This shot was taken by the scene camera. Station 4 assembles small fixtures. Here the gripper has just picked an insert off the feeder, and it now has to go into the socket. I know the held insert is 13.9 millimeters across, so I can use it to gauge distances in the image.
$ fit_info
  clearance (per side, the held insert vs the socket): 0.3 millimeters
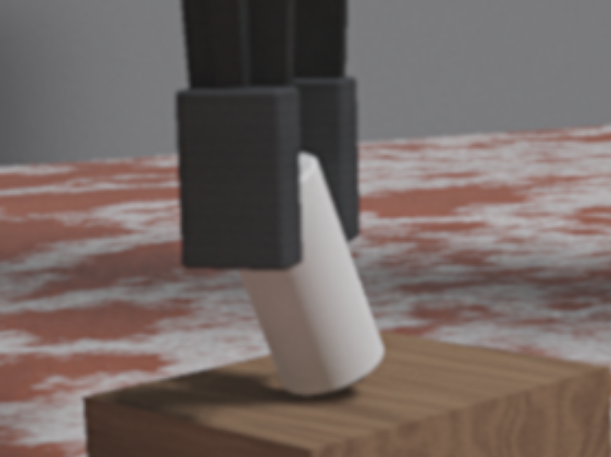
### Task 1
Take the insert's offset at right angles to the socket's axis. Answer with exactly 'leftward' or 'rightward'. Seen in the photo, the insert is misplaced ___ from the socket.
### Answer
rightward
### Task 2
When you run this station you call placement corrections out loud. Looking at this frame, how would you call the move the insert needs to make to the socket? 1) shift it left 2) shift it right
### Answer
1
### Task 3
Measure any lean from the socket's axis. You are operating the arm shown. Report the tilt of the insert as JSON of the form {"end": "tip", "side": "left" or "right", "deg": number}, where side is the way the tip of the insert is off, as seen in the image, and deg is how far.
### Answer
{"end": "tip", "side": "right", "deg": 16.0}
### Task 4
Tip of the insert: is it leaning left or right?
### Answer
Right.
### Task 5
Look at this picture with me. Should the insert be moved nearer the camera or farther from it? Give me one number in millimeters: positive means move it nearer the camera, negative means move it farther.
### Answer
-10 mm
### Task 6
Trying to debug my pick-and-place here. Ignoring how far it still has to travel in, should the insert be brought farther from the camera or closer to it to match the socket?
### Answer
Farther
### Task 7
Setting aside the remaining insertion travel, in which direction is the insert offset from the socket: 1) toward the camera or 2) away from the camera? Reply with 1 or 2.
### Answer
1
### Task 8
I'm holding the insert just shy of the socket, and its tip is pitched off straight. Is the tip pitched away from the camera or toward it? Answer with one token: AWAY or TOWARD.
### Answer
AWAY
